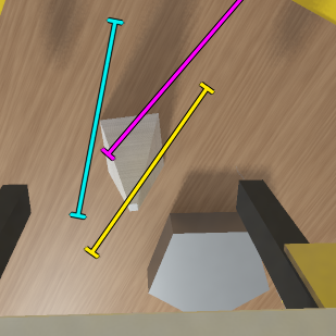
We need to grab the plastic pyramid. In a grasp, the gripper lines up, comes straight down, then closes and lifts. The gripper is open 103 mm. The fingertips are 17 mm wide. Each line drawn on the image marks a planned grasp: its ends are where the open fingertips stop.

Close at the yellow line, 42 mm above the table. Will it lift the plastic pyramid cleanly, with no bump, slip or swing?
Yes.
